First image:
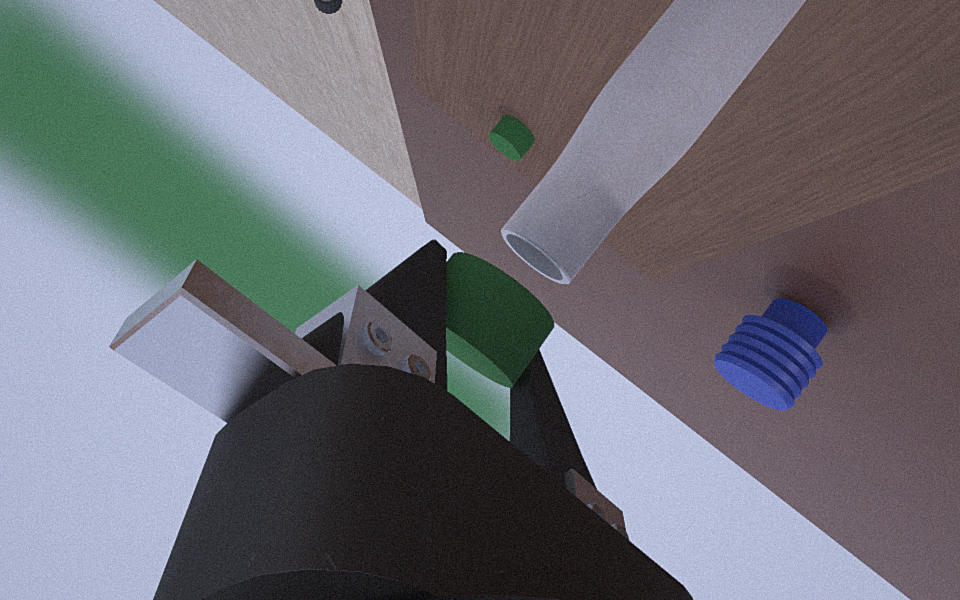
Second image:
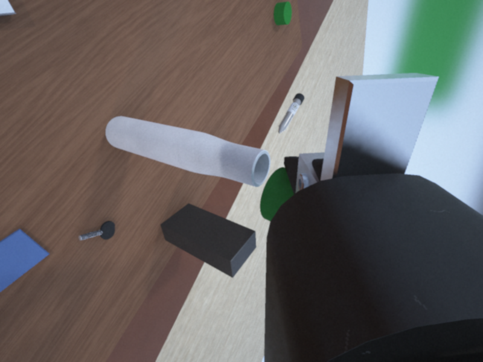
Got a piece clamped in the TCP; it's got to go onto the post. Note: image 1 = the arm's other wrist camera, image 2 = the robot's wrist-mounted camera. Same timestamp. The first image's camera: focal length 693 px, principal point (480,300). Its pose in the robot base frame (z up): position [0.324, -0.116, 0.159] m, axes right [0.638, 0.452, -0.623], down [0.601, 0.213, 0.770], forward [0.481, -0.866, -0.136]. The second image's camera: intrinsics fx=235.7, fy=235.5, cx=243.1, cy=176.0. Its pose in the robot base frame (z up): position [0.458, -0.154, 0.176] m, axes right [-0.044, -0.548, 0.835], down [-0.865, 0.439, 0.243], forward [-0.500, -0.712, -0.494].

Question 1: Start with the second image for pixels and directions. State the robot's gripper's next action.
Tilt the piece's back end 3 degrees toward the top of the picture and 4 degrees further from the camera, pivoting on its leading end. Move the piece 10 mm toward the top of the picture and 4 mm further from the camera. Then guide it straight on.
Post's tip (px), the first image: (534,257)
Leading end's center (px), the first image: (502,291)
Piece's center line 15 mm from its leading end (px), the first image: (460,349)
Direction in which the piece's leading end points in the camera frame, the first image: [0.58, -0.78, 0.22]
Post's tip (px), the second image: (261,168)
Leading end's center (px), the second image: (275,193)
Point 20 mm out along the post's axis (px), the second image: (299,178)
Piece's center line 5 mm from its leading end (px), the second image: (284,196)
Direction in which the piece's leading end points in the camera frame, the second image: [-0.78, -0.29, 0.56]
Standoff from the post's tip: 12 mm
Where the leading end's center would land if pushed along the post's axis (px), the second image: (253,186)
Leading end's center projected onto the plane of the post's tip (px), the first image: (538,246)
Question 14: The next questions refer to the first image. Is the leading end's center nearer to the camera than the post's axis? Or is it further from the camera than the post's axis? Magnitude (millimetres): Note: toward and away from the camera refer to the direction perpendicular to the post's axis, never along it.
Nearer, 10 mm
